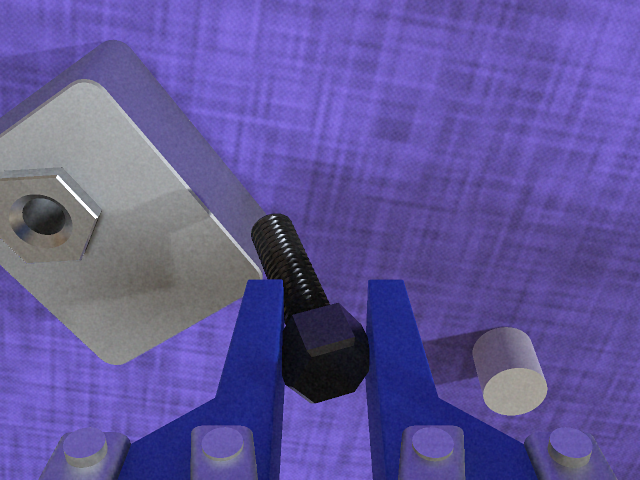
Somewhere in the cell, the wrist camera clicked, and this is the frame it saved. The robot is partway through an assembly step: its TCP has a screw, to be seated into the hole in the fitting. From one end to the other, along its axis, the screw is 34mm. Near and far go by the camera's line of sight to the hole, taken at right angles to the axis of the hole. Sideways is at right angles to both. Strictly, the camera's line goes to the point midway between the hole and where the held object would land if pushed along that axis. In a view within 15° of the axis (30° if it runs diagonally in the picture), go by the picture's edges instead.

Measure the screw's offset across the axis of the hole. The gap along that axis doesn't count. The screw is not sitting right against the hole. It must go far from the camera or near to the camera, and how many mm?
Far from the camera, by 22.1 mm.
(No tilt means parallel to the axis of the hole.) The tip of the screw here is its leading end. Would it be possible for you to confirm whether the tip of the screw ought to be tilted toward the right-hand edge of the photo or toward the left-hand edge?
It ought to be tilted toward the right-hand edge.
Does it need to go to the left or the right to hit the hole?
left
